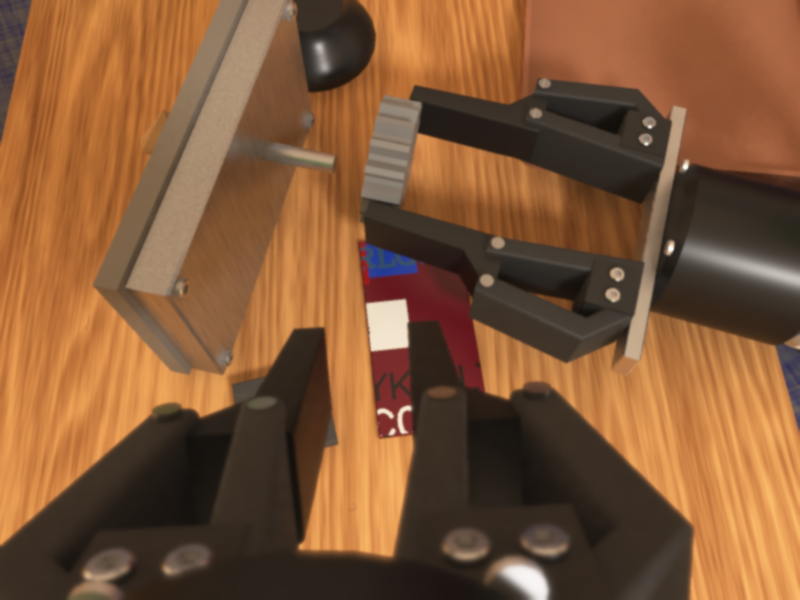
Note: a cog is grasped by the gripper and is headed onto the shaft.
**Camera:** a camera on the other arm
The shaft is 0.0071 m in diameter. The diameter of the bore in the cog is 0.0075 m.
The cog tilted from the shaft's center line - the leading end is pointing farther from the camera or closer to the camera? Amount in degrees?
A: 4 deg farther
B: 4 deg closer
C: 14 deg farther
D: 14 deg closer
B
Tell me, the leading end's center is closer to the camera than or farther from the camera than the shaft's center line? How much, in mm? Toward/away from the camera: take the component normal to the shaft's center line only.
13 mm farther
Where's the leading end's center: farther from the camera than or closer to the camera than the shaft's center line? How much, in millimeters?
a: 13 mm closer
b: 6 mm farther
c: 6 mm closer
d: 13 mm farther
d
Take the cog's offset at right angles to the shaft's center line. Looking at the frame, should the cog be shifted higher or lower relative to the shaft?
Lower
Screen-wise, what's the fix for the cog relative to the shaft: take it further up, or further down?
Take it further down on the screen.
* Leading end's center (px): (373, 160)
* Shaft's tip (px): (335, 164)
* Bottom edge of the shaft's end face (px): (333, 173)
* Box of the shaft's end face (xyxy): [332, 154, 337, 173]
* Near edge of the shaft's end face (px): (332, 164)
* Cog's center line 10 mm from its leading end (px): (398, 165)
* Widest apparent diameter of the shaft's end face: 19 px
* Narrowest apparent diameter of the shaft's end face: 4 px
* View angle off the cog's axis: 85 deg
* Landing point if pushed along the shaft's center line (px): (344, 154)
